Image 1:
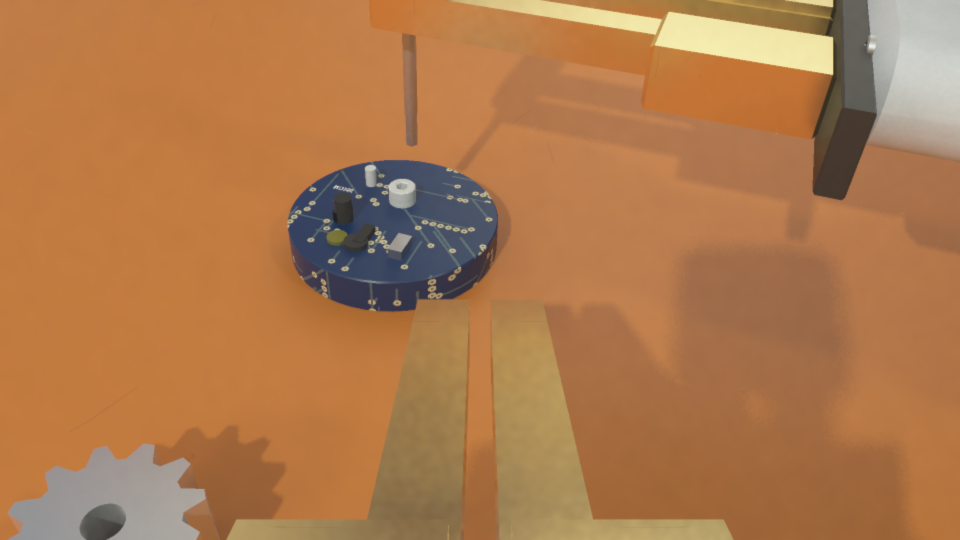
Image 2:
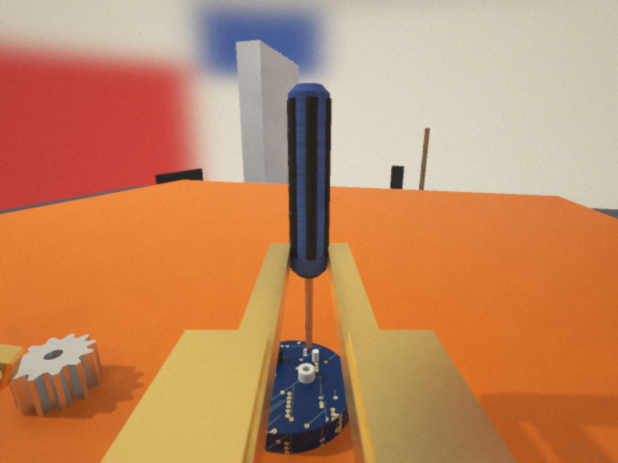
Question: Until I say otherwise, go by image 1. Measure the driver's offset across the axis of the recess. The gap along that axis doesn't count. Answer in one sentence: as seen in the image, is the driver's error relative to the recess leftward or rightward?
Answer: Its error is rightward.
